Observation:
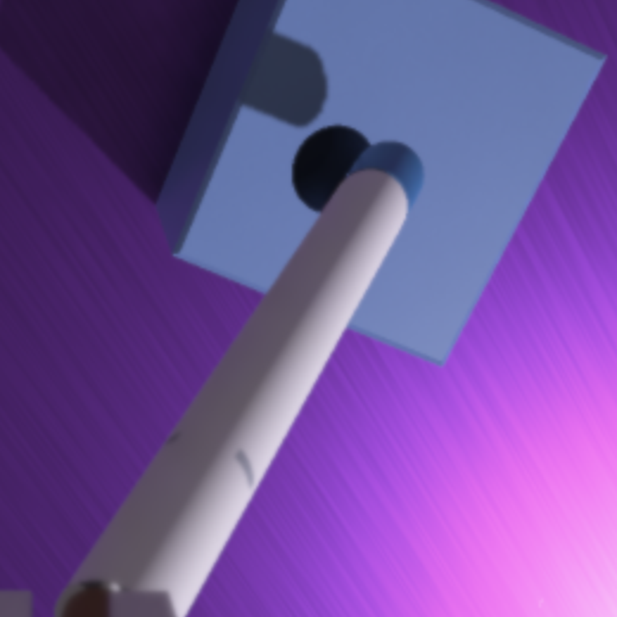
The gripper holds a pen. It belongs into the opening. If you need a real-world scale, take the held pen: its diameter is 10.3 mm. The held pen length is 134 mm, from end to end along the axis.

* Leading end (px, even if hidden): (389, 174)
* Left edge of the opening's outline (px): (291, 170)
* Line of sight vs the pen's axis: 21°
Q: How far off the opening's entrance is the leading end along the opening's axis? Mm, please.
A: Can't tell exactly from nearly end-on: probably 3 to 28 mm. A side view would help.
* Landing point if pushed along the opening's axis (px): (368, 159)
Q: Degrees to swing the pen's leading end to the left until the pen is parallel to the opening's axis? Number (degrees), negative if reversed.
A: +22
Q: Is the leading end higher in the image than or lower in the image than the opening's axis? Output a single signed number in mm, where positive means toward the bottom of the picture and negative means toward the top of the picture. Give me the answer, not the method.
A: -1.6
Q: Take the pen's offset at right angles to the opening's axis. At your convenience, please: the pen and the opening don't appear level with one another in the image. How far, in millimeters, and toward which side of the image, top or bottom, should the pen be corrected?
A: Toward the bottom, 1.6 mm
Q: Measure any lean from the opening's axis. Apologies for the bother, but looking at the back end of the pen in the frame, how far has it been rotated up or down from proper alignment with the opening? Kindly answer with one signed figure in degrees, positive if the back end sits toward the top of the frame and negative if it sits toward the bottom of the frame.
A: -12°
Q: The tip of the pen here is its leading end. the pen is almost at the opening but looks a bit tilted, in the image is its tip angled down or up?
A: its tip is angled up.
